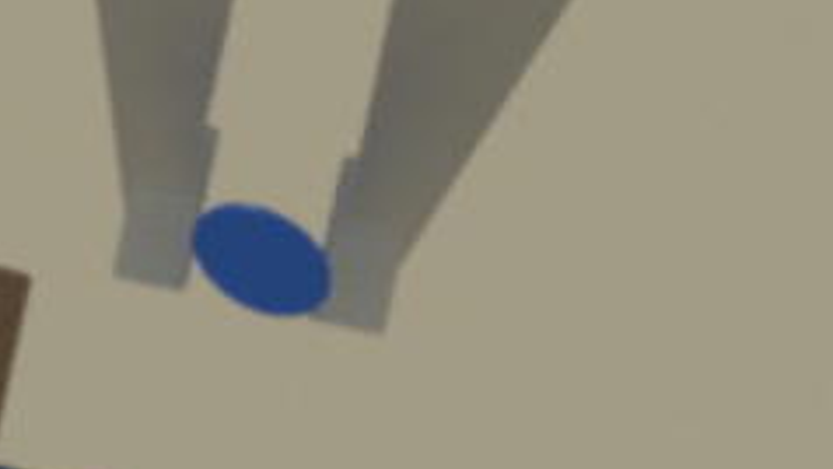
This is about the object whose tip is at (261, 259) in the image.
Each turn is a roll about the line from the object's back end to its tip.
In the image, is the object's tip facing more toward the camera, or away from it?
Toward

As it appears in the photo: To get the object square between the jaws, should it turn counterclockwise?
Yes

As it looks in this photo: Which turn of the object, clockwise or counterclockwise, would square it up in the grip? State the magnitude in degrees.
Counterclockwise, 19°

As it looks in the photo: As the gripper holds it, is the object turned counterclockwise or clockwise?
Clockwise
